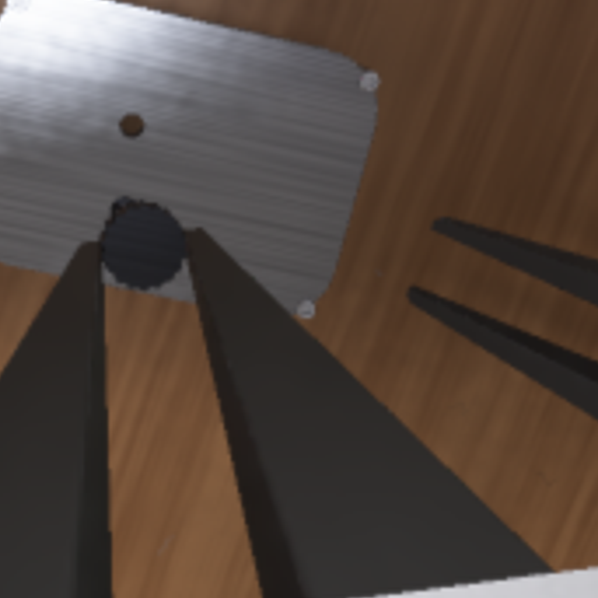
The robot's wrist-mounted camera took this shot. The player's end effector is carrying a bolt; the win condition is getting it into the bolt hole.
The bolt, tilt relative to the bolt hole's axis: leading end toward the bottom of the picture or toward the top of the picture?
down
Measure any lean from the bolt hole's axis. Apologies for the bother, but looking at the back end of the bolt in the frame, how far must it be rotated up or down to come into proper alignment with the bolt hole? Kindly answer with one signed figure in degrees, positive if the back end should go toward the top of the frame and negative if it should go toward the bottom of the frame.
-6°
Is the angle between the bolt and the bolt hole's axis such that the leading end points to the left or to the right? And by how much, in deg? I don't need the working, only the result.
left, 4 degrees
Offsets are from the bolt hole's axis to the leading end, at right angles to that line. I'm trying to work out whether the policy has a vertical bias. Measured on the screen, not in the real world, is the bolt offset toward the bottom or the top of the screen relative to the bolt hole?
Bottom
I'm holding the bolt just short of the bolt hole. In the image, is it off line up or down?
down
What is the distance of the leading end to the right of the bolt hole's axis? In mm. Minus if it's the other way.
-3
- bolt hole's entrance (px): x=132, y=125
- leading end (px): x=124, y=210
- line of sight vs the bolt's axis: 11 degrees
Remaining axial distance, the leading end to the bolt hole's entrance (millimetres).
Hard to tell from nearly end-on: about 50 to 79 mm. A look from the side would help.
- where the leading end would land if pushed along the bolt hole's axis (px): x=119, y=141
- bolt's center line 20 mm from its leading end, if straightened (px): x=126, y=240
